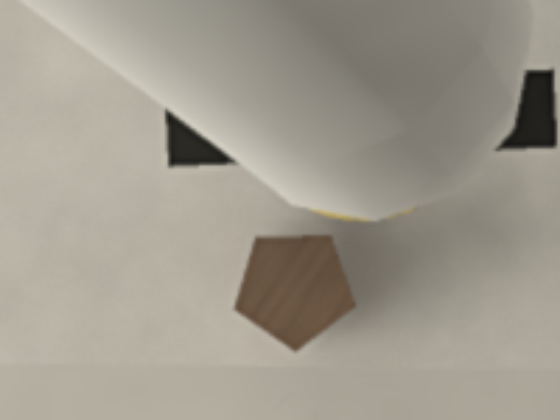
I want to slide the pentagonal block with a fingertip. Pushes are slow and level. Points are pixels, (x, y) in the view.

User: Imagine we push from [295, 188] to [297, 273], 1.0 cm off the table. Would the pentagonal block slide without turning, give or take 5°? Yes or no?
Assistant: Yes
